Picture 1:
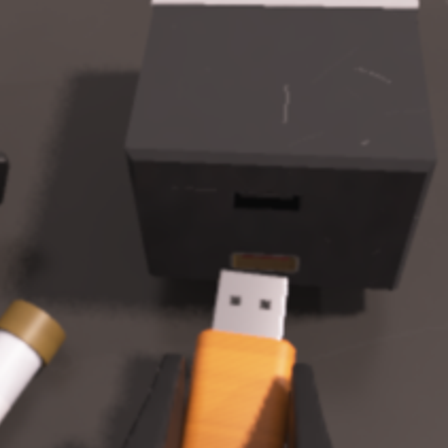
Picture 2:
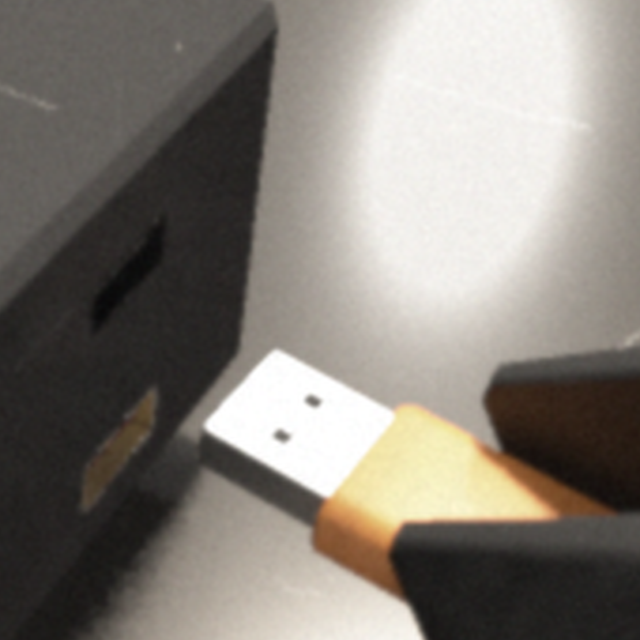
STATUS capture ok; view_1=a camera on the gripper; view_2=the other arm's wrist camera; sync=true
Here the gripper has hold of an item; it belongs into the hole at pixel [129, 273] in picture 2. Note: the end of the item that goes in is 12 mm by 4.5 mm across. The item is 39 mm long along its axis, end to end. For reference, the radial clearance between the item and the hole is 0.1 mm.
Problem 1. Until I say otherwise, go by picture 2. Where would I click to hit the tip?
[234, 404]
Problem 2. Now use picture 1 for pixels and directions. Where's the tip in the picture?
[254, 278]
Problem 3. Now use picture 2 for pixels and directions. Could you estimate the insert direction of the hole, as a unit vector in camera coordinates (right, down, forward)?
[-0.85, -0.36, 0.39]
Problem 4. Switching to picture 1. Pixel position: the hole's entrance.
[266, 201]
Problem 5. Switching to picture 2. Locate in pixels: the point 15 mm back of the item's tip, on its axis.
[390, 491]
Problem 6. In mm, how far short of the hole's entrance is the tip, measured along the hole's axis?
12 mm
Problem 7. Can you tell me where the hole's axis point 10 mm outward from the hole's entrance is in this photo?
[235, 313]
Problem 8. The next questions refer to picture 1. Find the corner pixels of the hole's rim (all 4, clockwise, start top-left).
[233, 192], [301, 195], [299, 210], [233, 207]
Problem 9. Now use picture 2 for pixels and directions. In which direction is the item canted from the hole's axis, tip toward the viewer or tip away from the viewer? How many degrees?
toward, 1°
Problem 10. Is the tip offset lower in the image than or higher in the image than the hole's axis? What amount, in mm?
lower, 7 mm
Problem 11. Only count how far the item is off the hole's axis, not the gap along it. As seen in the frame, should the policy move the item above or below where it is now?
Above
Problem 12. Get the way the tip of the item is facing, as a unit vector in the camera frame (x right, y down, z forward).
[-0.80, -0.47, 0.36]
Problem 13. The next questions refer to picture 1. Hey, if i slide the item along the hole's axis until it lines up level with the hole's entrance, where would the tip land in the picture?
[256, 226]
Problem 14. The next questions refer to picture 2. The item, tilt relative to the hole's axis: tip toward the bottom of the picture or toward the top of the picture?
up
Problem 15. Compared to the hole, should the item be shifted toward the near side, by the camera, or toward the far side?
Toward the near side, 4 mm.
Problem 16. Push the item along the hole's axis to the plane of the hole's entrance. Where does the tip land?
[115, 357]
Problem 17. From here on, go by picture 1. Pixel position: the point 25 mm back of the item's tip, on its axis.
[236, 416]
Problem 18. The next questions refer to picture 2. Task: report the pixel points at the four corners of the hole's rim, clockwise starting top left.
[165, 213], [161, 257], [92, 334], [94, 290]
